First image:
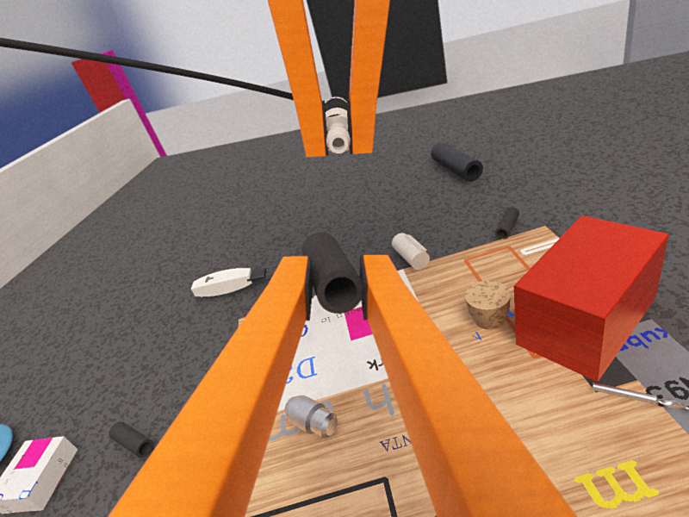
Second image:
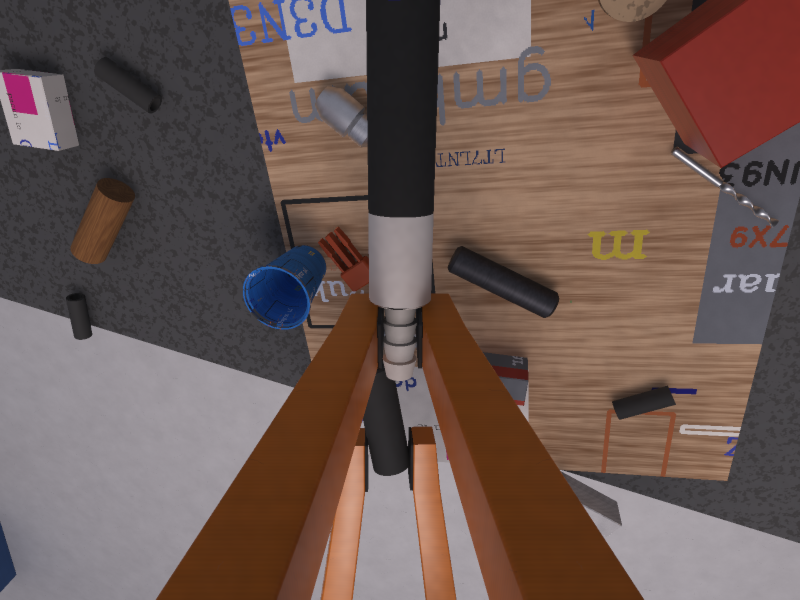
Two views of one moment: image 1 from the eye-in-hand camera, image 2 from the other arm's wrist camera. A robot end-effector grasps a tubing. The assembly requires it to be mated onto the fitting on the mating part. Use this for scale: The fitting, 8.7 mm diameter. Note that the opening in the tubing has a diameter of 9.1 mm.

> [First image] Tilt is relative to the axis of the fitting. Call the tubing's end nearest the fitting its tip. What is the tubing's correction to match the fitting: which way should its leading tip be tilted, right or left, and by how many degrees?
Right, 10.0 degrees

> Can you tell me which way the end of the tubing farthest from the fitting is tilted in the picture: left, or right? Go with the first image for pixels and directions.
Right

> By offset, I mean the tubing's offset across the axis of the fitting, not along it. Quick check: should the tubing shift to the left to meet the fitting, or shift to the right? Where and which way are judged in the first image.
It should shift to the right.

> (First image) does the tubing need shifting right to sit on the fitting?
yes

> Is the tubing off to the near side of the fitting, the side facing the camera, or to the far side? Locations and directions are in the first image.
far

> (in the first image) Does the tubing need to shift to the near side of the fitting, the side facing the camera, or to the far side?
near

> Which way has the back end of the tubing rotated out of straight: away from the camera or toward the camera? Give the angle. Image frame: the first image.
Toward the camera, 5.9°

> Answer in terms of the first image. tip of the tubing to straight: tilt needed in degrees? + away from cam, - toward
-5.9°

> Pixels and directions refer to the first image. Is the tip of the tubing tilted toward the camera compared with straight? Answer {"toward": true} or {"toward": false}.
{"toward": false}
